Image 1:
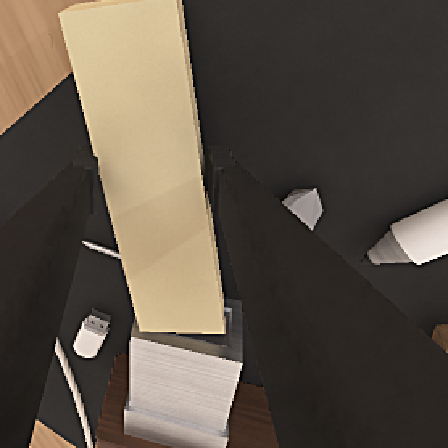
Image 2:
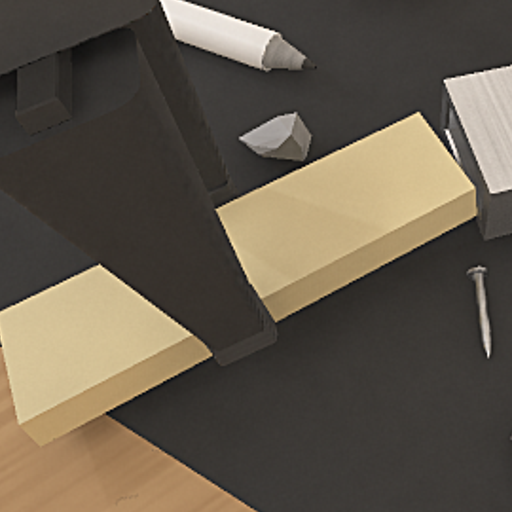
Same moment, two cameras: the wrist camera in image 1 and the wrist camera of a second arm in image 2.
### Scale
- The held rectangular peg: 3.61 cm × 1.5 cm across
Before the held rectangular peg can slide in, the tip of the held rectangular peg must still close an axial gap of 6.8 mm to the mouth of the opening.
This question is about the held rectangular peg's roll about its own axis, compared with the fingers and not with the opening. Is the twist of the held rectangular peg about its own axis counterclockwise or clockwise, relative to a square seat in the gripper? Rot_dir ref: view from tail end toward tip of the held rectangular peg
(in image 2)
clockwise
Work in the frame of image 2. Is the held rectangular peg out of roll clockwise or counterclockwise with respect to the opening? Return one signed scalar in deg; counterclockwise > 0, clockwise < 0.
3
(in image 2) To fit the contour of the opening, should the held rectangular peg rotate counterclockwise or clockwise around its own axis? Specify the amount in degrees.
3° clockwise
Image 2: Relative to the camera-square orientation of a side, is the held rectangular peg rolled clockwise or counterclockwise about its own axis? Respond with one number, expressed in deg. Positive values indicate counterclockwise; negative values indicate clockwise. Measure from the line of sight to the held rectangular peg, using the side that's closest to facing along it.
34
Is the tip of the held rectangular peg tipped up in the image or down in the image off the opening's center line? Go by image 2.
up
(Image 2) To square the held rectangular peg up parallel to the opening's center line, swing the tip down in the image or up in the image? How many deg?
13° down
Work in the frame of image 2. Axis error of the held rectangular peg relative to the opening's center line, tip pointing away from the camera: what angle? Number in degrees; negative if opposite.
4
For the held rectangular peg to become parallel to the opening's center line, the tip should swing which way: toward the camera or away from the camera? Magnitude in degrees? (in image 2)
4° toward
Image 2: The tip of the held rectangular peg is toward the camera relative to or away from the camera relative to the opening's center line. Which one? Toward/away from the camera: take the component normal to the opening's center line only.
toward
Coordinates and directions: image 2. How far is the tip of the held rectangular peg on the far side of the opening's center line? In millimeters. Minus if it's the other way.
-5
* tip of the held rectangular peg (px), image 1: (182, 316)
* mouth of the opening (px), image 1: (188, 318)
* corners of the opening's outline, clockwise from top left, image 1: (152, 293), (229, 310), (228, 345), (145, 326)
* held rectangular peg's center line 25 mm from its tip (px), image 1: (174, 273)
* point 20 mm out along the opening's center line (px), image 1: (192, 290)
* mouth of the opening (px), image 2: (463, 158)
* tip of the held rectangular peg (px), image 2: (447, 162)
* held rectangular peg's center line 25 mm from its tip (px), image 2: (379, 196)
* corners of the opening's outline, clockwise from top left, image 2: (447, 103), (483, 189), (479, 216), (445, 130)
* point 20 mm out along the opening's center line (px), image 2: (405, 171)
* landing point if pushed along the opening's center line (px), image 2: (466, 158)
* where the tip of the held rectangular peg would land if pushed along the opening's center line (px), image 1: (181, 325)
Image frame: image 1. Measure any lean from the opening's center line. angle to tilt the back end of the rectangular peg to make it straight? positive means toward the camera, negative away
+4°
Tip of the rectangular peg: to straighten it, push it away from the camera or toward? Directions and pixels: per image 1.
Away
